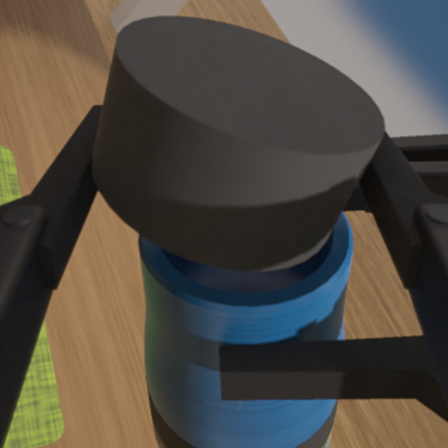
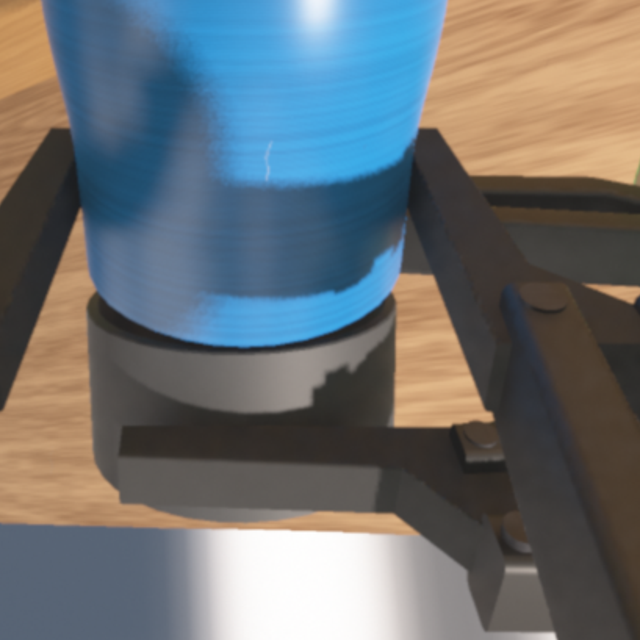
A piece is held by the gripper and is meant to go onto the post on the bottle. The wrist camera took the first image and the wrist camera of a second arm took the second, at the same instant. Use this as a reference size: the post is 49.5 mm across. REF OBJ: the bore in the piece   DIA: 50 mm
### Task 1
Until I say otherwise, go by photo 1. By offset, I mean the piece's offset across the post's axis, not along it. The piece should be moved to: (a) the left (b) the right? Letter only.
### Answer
b
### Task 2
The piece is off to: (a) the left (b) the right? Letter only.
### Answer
a
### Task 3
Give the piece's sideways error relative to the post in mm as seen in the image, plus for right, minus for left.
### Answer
-6.6 mm
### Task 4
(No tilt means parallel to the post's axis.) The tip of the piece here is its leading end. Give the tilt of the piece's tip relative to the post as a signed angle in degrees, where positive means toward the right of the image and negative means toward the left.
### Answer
-18°
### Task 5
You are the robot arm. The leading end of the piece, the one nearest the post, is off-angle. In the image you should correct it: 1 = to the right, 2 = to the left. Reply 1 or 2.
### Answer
1
